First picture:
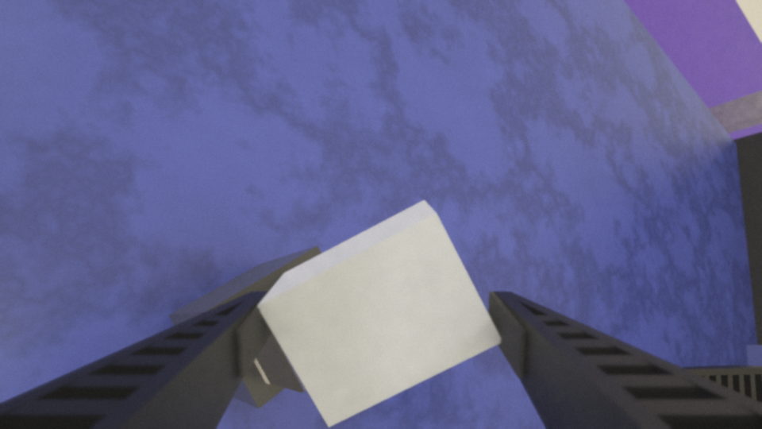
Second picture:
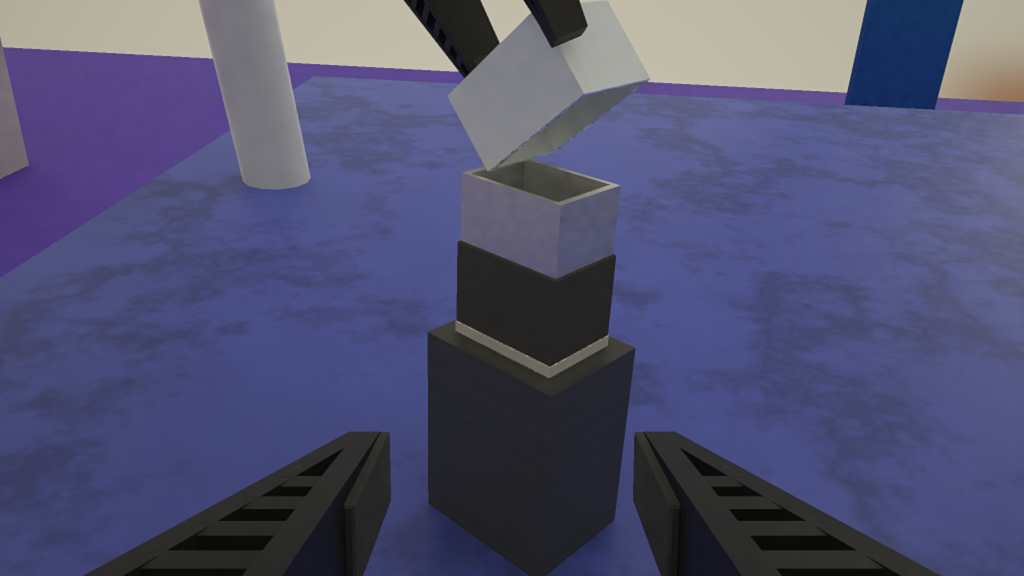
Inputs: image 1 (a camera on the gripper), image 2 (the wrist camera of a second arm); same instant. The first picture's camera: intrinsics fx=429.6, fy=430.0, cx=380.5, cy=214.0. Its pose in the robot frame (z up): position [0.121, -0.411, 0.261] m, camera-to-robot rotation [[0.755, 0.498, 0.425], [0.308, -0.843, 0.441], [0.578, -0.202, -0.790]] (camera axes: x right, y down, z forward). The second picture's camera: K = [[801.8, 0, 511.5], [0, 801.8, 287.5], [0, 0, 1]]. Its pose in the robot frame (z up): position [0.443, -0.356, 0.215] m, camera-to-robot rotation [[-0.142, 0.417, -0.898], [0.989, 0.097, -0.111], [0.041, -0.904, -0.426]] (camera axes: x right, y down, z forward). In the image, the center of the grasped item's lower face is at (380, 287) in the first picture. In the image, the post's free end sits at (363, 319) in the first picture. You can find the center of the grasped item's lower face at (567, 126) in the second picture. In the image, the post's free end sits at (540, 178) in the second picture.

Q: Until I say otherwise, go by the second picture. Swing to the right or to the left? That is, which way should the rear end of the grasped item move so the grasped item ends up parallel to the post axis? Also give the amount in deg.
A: 32° right
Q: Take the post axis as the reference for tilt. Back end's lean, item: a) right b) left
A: b
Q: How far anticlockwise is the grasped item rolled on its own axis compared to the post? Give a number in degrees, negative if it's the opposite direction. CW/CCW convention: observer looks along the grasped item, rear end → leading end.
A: +2
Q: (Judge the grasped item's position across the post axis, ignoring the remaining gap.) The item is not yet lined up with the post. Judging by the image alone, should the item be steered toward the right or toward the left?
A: Toward the left
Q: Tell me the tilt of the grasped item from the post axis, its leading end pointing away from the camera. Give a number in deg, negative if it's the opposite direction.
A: -28
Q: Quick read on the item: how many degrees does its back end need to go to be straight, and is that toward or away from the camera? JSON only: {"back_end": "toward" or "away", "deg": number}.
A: {"back_end": "toward", "deg": 28}
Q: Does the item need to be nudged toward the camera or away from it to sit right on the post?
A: Toward it
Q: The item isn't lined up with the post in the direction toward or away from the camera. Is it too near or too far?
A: Too far
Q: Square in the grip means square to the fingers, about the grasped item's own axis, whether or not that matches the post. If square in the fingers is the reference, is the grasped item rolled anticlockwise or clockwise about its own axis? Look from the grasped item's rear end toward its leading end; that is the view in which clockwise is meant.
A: Anticlockwise
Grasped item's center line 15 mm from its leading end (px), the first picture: (380, 304)
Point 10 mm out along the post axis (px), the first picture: (380, 319)
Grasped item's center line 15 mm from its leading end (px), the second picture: (545, 86)
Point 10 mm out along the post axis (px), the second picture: (541, 148)
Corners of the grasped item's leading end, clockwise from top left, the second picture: (488, 172), (584, 94), (650, 79), (554, 152)
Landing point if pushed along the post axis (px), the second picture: (564, 174)
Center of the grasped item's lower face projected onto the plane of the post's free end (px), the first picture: (353, 290)
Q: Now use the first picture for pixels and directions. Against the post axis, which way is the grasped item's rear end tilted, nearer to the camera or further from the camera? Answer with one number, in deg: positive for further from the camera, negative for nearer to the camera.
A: -37
